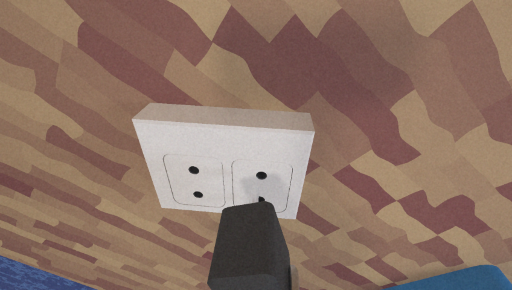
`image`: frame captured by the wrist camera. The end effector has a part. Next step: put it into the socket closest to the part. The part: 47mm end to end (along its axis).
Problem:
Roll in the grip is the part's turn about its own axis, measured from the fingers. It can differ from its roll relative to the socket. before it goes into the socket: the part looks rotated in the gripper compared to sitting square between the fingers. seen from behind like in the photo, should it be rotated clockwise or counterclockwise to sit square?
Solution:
clockwise

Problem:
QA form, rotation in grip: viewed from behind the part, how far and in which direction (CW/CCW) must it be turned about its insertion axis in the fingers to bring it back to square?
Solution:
17.1° CW

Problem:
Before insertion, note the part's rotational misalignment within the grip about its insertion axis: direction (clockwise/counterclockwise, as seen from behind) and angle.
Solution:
Counterclockwise, 17.1°

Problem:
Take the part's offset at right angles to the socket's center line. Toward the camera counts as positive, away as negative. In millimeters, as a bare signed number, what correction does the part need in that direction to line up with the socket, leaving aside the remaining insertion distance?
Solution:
-3

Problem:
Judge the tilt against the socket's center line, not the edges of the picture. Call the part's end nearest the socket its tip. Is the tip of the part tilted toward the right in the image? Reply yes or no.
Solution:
no

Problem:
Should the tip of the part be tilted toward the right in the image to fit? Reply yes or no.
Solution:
yes

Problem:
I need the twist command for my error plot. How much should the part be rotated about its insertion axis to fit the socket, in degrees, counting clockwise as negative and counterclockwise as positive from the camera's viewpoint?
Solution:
-17.1°

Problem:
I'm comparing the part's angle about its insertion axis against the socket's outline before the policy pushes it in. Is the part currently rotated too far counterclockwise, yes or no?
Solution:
Yes.

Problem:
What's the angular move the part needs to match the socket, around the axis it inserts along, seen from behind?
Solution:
17.1 degrees clockwise
